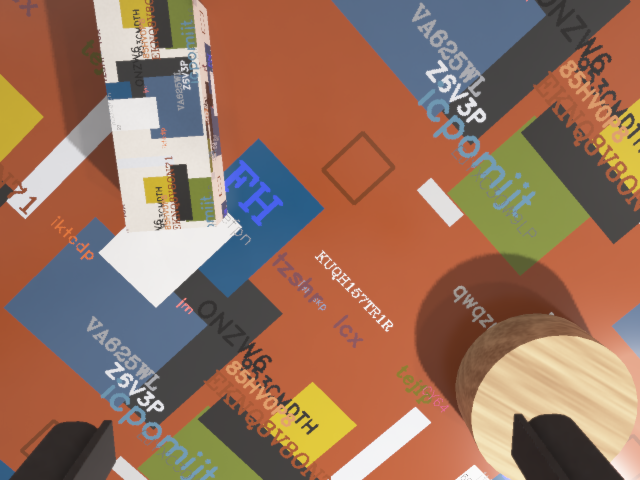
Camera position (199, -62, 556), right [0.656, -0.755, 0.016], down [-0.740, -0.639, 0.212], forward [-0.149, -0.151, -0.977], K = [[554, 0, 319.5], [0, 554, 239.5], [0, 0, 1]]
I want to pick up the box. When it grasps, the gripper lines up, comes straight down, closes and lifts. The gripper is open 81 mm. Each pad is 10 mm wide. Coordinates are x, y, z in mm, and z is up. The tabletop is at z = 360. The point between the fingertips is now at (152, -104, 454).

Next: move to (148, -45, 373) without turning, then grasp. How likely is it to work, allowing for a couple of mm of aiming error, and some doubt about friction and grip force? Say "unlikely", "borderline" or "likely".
likely
